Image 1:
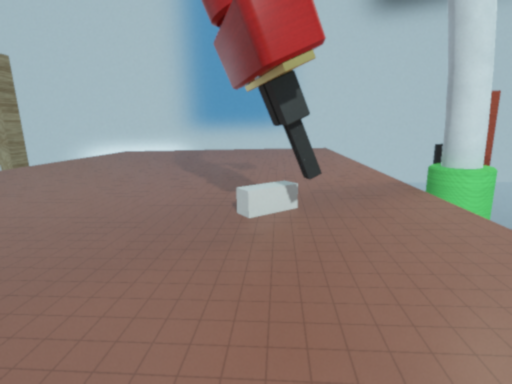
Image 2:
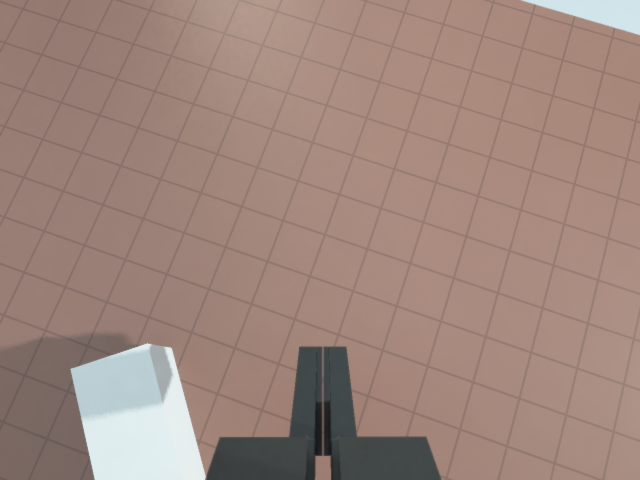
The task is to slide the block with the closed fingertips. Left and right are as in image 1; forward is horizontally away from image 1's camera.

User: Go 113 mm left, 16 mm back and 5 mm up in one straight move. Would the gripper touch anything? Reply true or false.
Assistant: false
